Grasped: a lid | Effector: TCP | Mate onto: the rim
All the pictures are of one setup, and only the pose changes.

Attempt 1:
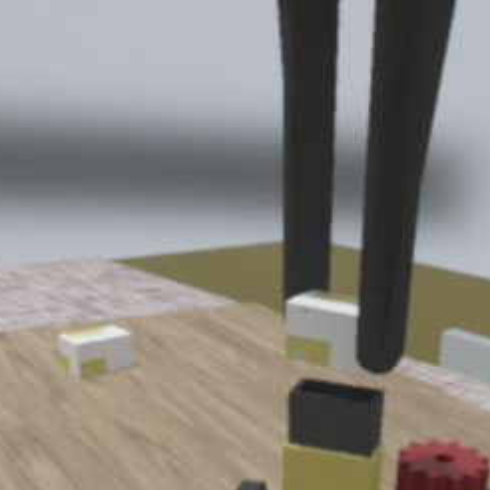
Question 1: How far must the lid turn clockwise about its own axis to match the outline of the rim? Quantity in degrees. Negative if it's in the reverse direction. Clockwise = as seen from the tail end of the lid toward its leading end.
-9

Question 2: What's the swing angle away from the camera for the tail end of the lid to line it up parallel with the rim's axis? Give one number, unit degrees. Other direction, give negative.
+1

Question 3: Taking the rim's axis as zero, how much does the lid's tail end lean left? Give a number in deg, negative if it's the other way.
0

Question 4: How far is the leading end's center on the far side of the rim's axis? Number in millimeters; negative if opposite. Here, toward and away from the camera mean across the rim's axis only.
+2.3

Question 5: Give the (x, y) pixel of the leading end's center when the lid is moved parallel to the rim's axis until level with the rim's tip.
(340, 388)

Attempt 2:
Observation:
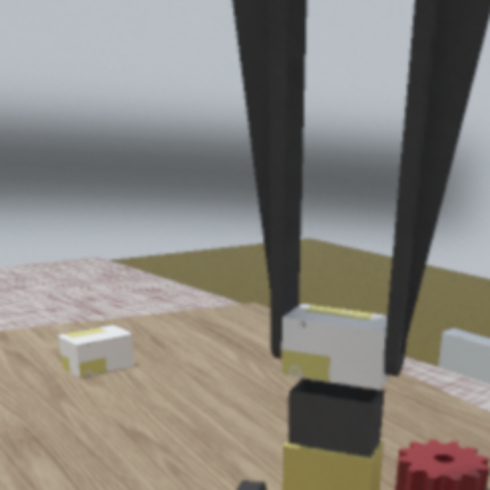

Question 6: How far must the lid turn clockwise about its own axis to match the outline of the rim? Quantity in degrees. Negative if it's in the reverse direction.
0

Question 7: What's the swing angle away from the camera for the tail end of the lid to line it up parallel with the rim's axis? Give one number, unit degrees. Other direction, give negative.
0

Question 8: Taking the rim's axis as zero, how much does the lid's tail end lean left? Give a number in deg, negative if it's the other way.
0

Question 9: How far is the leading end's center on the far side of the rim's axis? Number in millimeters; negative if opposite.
0.0

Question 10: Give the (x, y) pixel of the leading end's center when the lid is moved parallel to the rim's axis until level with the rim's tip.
(337, 390)

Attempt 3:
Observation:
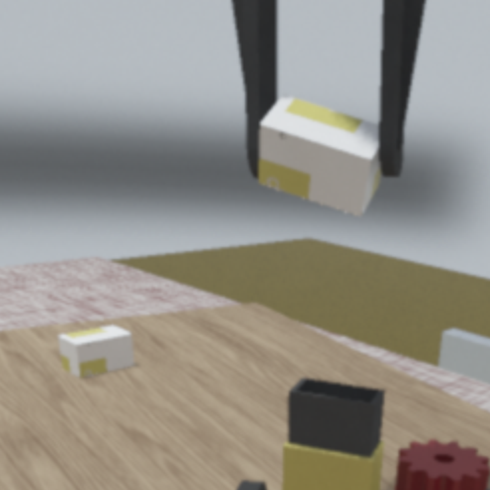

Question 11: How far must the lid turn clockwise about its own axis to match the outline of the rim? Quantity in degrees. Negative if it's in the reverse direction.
0

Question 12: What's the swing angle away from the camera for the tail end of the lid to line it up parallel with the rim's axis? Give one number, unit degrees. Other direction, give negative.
+27

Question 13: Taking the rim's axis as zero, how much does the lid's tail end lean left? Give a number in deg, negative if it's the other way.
-4

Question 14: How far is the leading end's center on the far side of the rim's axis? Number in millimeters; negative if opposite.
+14.9

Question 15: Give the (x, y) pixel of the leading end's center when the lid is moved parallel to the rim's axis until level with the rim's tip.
(312, 375)
